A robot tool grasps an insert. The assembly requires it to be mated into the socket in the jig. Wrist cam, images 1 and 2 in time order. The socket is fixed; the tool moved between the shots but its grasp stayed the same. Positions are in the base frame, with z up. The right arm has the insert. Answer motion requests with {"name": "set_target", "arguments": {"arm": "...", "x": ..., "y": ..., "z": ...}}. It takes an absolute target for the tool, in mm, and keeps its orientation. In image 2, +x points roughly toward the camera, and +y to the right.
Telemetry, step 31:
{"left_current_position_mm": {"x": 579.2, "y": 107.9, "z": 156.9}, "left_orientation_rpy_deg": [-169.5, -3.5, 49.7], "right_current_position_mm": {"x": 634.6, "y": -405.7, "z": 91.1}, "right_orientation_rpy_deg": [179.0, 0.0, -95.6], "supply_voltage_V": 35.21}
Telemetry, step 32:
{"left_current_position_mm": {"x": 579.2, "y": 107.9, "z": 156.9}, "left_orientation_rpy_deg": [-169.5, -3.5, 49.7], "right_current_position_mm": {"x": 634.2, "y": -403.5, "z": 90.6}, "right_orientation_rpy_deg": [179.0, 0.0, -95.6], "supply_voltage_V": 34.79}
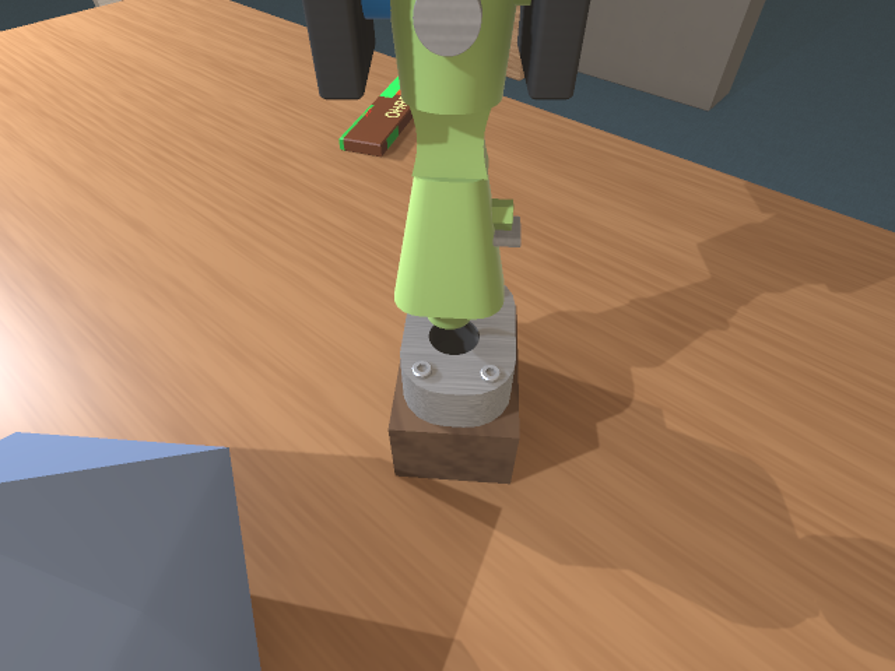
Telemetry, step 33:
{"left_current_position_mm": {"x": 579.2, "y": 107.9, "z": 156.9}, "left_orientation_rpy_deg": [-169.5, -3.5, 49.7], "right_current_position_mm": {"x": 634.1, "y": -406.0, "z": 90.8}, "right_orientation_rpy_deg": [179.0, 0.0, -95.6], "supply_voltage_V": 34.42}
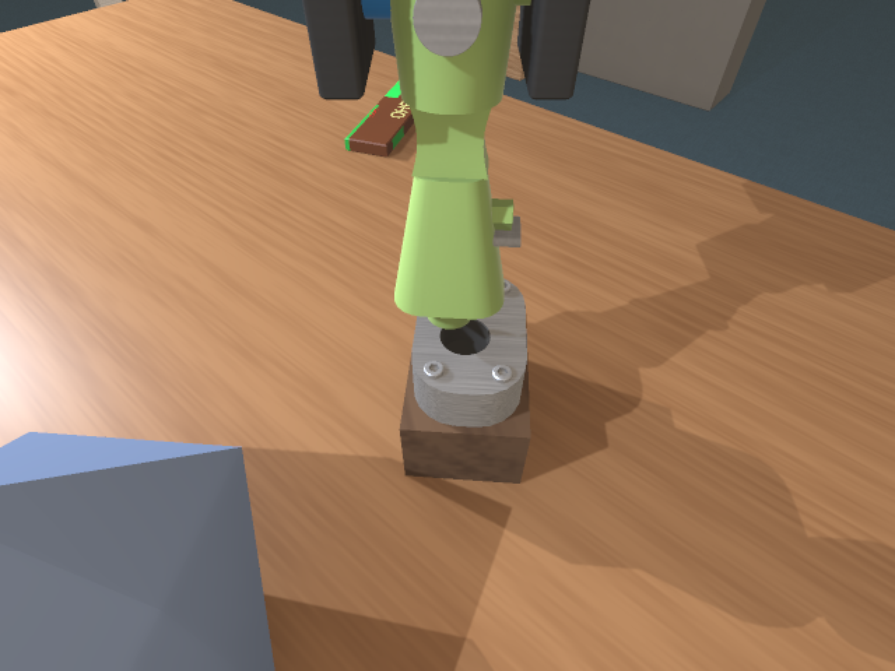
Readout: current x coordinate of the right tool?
634.1 mm

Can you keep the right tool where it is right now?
{"name": "set_target", "arguments": {"arm": "right", "x": 634.1, "y": -406.0, "z": 90.8}}

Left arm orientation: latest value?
[-169.5, -3.5, 49.7]
